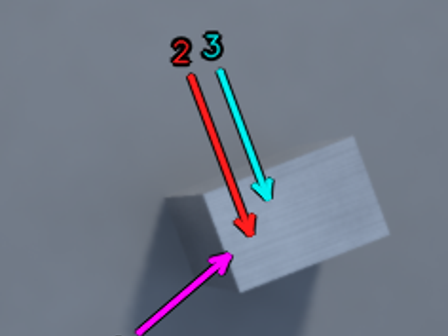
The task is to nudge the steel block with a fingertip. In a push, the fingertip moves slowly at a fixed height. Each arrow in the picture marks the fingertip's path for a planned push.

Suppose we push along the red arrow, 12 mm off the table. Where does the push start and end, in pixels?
From [191, 76] to [249, 233]

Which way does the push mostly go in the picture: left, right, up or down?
down

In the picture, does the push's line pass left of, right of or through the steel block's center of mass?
Left of it

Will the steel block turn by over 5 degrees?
Yes
